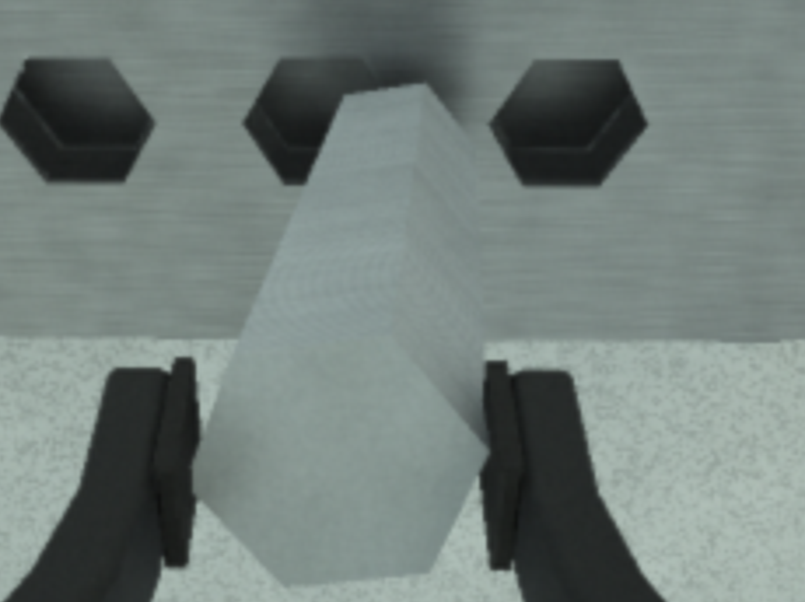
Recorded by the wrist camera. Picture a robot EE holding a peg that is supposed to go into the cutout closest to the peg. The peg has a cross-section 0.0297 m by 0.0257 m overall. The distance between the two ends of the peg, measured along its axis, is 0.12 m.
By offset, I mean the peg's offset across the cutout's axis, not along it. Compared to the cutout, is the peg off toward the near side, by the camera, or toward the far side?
Toward the far side, 3 mm.

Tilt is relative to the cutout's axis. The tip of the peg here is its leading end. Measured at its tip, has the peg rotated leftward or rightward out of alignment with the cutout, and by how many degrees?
Rightward, 4.4°

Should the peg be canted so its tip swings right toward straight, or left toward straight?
Left

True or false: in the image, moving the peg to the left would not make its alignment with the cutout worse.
True

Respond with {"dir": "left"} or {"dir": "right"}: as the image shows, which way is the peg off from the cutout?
{"dir": "right"}

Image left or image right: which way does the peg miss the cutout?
Image right

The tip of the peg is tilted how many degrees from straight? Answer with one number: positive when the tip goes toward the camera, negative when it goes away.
-13.7°

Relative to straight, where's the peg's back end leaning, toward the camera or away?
It's leaning toward the camera.

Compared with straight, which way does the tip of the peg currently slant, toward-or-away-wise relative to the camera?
Away from the camera

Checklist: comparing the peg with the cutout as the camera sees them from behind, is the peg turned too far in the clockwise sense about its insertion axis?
No
